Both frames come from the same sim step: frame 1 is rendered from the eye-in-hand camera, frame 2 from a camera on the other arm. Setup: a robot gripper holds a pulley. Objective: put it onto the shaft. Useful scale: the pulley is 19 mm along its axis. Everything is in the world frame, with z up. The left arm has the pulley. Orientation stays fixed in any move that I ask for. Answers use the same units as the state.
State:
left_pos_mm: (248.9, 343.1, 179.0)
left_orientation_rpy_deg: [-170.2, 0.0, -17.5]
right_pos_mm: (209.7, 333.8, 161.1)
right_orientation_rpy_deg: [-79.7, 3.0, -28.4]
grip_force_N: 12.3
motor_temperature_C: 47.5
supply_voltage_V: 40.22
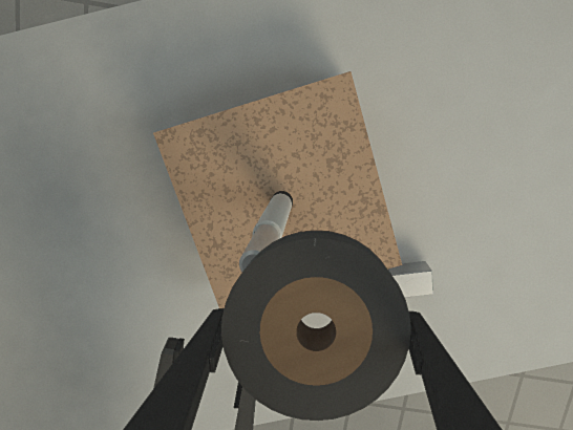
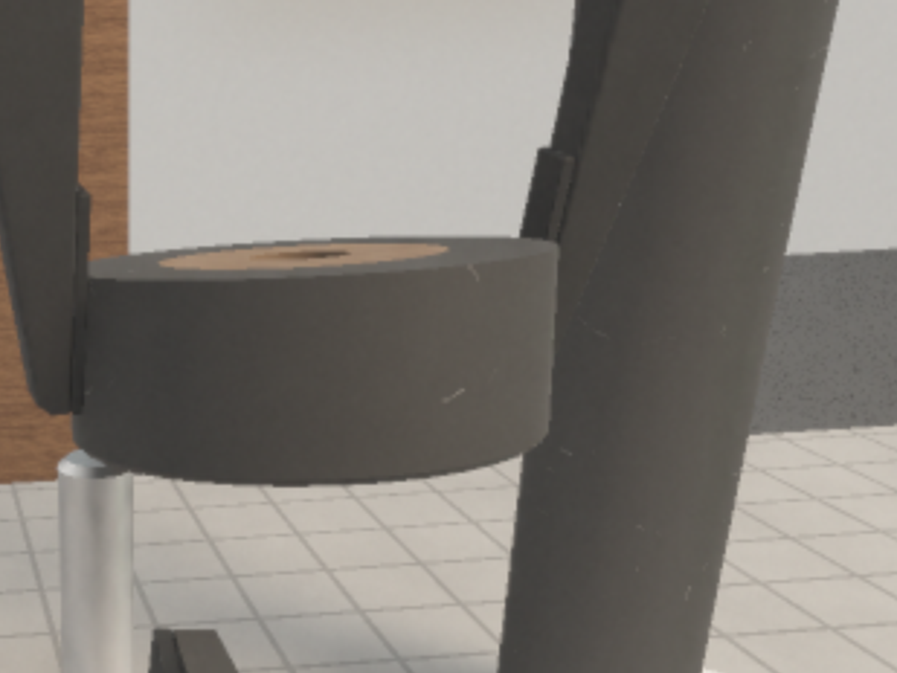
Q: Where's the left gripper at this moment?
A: (248.9, 343.1, 179.0)
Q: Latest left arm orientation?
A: [-170.2, 0.0, -17.5]
